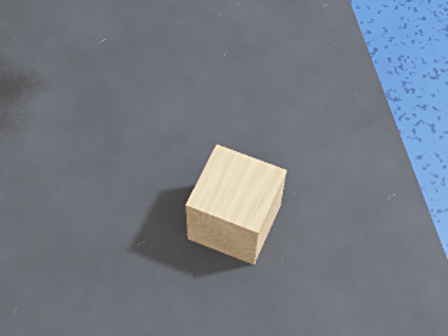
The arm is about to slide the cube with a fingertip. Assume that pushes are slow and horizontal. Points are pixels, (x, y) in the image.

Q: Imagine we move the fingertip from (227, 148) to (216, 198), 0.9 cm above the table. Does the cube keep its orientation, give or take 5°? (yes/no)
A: no
